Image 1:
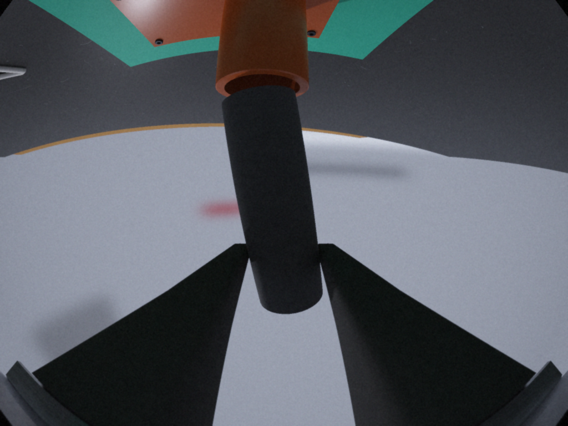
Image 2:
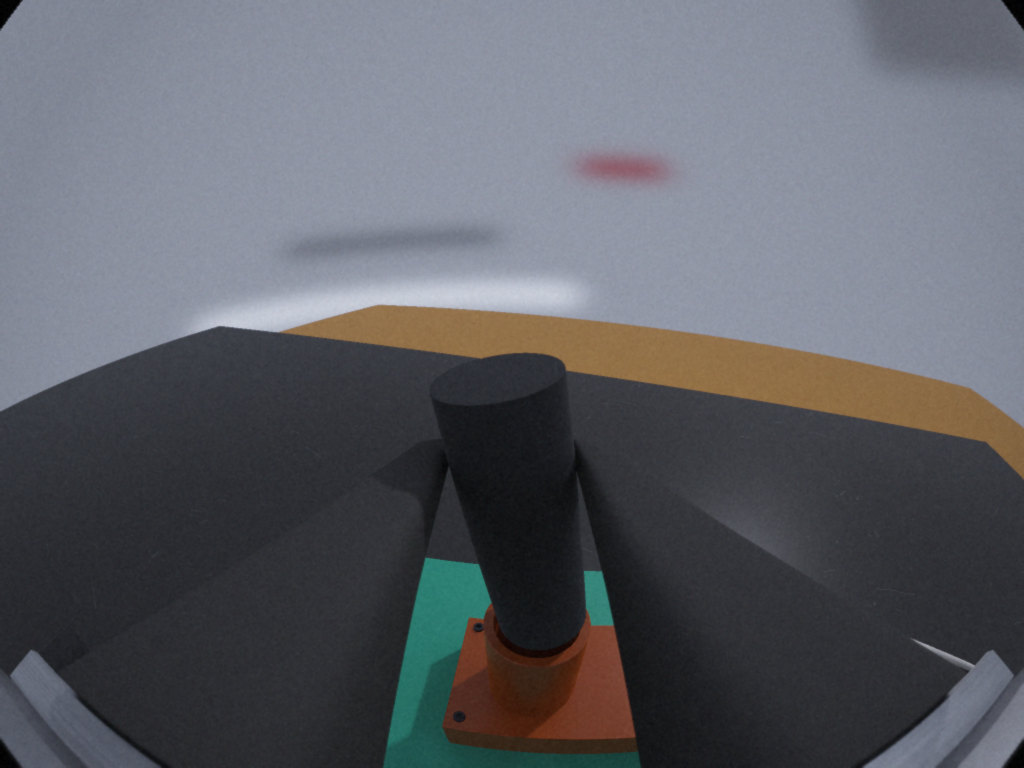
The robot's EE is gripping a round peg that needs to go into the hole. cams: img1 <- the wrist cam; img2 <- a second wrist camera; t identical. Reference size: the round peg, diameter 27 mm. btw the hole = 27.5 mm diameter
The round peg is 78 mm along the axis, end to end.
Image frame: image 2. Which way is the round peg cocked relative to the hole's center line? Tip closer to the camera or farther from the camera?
farther
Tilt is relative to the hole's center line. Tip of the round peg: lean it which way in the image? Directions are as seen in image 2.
Left
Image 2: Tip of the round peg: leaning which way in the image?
Right
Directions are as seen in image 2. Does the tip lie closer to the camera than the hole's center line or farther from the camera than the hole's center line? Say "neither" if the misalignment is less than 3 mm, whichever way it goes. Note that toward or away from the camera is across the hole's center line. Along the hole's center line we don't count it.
neither
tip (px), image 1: [258, 99]
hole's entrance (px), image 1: [262, 88]
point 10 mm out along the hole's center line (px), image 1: [261, 114]
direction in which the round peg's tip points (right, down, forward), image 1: [-0.16, -0.96, -0.21]
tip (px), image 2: [542, 613]
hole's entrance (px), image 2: [537, 621]
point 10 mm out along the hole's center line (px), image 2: [538, 603]
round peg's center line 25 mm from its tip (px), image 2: [531, 562]
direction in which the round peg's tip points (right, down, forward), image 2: [0.16, 0.92, 0.36]
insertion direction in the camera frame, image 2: [0.00, 0.93, 0.36]
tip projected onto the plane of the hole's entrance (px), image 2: [541, 621]
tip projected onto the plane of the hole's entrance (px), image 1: [258, 89]
